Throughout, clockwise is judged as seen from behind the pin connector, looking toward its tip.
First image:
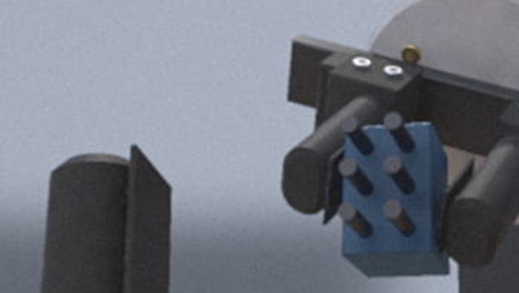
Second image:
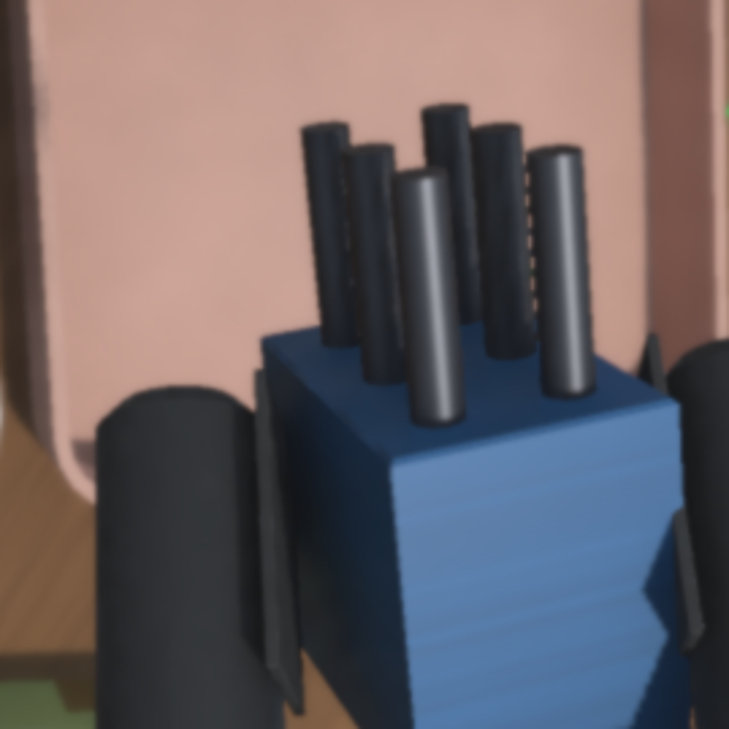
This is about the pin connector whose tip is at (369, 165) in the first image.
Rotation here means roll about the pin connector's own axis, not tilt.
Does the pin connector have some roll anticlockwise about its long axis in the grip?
no
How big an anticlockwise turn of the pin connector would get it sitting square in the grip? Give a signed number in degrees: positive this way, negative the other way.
20
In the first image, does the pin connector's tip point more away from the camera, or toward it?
toward
